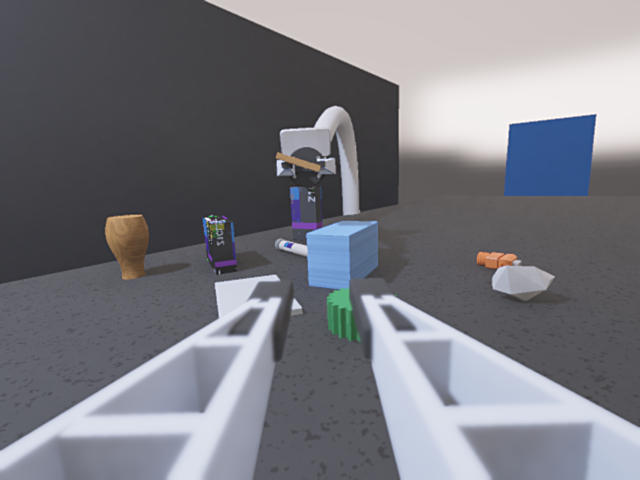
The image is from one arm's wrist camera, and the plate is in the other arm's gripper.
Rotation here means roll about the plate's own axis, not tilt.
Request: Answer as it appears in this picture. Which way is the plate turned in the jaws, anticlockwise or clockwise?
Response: clockwise
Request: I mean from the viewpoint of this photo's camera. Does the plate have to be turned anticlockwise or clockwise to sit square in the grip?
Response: anticlockwise
